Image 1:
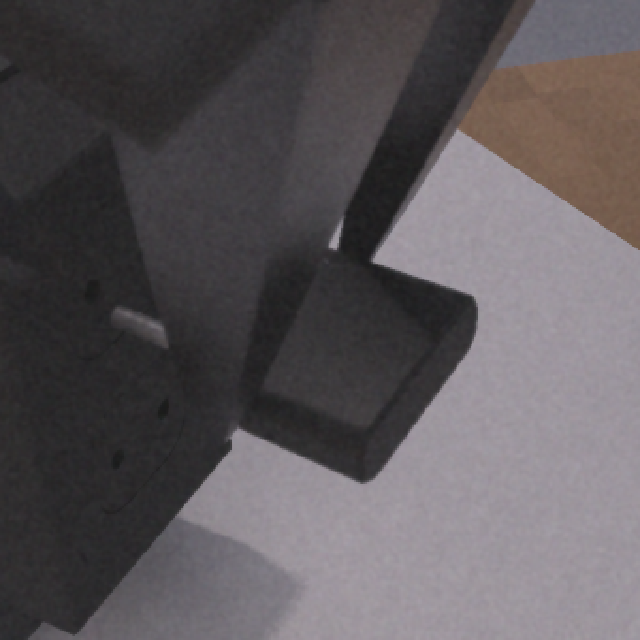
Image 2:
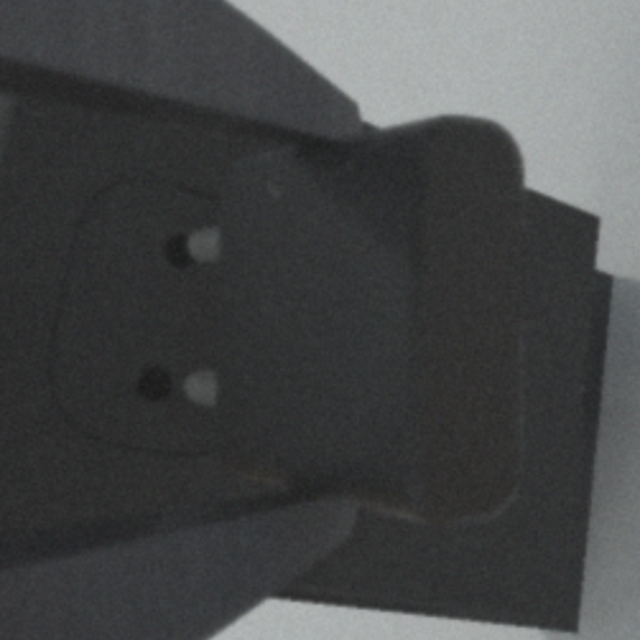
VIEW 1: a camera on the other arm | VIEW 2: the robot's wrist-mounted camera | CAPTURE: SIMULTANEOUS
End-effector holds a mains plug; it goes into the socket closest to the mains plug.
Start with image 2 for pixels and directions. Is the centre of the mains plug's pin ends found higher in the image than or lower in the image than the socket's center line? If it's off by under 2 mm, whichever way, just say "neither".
neither

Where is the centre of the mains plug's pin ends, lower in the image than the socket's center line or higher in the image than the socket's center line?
lower

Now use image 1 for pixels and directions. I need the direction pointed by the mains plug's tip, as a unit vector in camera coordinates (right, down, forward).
[-0.78, -0.41, 0.47]

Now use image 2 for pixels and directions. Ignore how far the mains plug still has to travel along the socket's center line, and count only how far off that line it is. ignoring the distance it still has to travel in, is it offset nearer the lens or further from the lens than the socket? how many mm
further from the lens, 1.6 mm

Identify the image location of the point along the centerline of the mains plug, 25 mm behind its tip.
(289, 317)

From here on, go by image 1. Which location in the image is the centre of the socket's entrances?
(119, 267)

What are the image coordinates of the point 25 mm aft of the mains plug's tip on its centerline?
(249, 323)

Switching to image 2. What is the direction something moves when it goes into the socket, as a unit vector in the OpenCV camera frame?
[-0.63, 0.12, 0.77]

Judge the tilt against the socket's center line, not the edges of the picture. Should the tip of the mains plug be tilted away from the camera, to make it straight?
No

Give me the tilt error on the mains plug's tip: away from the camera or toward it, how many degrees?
Away from the camera, 3°

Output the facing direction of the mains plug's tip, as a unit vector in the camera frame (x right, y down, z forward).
[-0.61, 0.01, 0.79]

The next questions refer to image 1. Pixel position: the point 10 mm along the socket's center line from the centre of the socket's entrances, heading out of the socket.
(162, 279)

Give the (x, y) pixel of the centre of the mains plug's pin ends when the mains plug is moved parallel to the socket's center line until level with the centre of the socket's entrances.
(120, 275)

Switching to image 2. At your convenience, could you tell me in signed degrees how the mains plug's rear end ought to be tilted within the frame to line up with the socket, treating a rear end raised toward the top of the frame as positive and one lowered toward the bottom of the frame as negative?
+6°

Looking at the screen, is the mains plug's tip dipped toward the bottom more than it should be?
No

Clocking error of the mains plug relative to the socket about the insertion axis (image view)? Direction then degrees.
CCW 13 deg

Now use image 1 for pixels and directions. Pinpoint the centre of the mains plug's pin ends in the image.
(145, 282)

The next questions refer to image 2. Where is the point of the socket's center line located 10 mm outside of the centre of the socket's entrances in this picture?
(201, 309)

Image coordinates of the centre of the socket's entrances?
(168, 316)

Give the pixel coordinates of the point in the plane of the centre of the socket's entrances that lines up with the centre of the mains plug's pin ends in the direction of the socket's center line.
(181, 320)

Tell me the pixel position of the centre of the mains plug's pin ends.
(200, 316)
